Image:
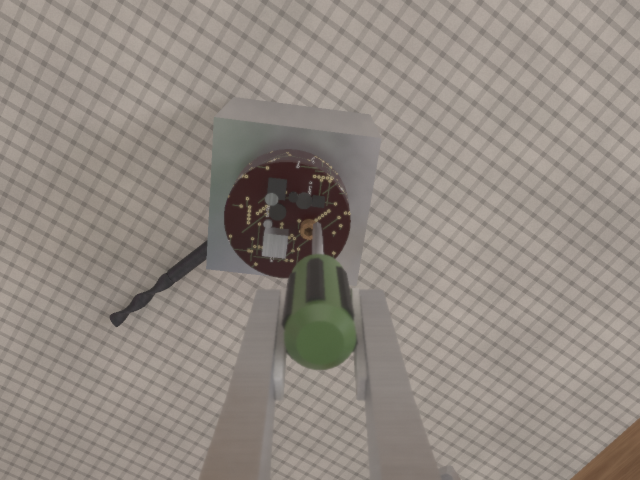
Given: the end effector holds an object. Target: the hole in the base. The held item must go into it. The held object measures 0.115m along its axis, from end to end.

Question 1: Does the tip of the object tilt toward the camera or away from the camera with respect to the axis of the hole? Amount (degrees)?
Away, 7.8°
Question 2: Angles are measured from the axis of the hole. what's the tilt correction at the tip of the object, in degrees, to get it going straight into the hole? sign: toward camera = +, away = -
+7.8°
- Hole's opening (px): [308, 232]
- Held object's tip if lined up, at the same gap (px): [308, 233]
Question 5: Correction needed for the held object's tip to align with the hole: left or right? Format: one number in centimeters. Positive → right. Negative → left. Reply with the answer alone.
-0.35
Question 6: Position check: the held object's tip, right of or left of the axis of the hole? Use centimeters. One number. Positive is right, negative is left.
0.35
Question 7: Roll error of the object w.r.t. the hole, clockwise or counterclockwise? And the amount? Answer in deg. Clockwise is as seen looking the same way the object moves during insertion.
Hard to tell from this view: somewhere between 4.0° clockwise and 25.0° counterclockwise. I'd look again from closer, or from another side.
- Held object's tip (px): [317, 226]
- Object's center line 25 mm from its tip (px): [317, 241]
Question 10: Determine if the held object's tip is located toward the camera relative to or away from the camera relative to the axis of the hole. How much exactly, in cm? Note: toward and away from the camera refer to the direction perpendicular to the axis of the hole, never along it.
Toward, 0.36 cm
